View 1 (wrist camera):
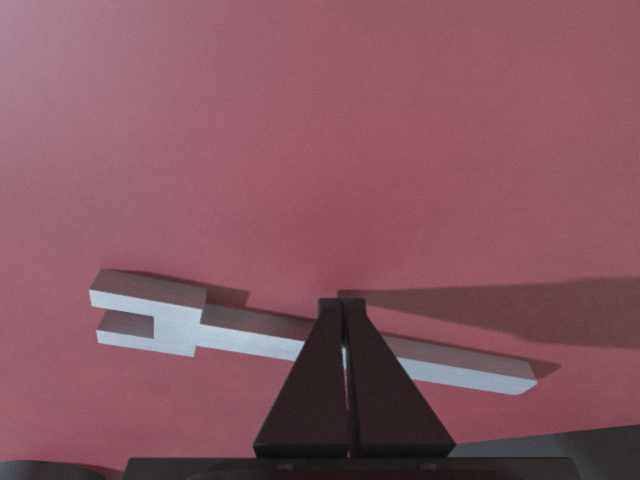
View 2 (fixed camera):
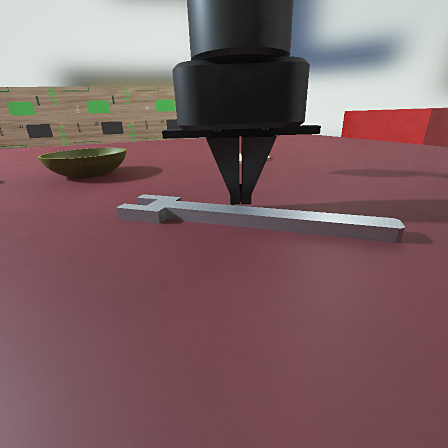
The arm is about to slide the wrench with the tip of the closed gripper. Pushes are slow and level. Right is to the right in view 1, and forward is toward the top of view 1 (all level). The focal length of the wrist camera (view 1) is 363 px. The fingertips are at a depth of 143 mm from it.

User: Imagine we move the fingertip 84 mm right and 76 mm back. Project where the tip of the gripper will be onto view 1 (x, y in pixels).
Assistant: [491, 387]

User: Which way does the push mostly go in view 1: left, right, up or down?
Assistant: right

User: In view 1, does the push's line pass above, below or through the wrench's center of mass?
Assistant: Above it

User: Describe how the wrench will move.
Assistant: It slides, and turns clockwise by about 10° (seen from above).
